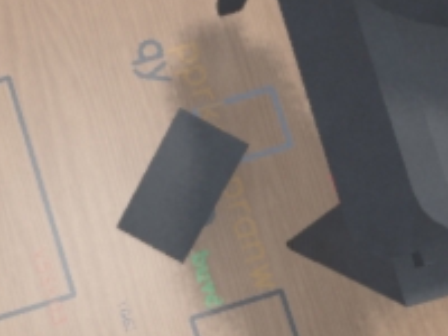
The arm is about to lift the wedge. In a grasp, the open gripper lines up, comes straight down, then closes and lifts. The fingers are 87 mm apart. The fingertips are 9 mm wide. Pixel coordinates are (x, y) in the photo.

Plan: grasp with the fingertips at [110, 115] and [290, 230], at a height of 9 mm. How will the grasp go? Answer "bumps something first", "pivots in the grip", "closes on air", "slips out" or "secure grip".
secure grip
